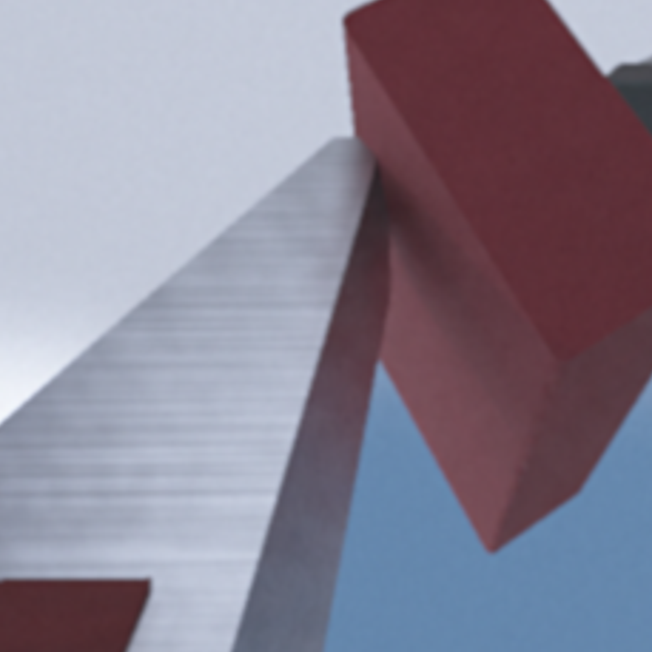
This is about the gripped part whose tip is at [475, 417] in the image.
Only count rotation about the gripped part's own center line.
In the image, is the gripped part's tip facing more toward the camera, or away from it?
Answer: Away

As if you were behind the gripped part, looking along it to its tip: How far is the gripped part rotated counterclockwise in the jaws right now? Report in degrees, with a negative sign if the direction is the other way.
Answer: 32
